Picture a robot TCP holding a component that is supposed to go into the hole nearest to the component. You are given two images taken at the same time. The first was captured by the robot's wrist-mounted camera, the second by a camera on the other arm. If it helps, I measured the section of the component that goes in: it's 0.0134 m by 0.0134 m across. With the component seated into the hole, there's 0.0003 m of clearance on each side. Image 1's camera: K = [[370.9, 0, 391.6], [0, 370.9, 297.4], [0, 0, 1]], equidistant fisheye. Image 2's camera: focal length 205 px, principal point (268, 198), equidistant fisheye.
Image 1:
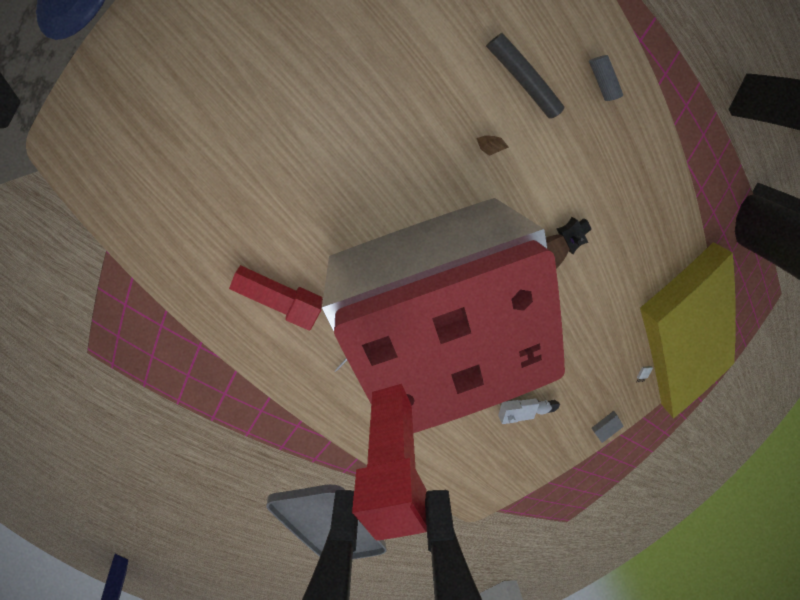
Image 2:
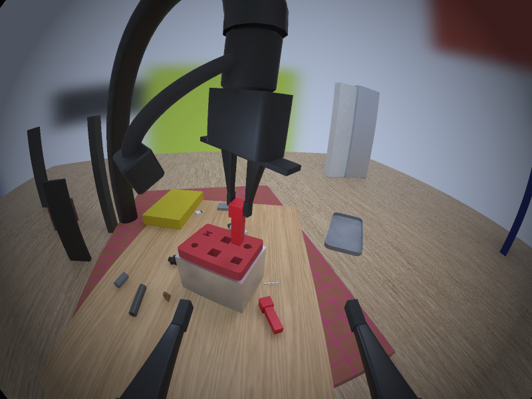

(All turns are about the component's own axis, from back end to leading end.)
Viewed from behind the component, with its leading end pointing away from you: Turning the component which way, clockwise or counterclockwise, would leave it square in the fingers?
clockwise
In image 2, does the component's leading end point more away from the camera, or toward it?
away
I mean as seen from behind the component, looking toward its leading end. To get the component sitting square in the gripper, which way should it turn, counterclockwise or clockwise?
clockwise
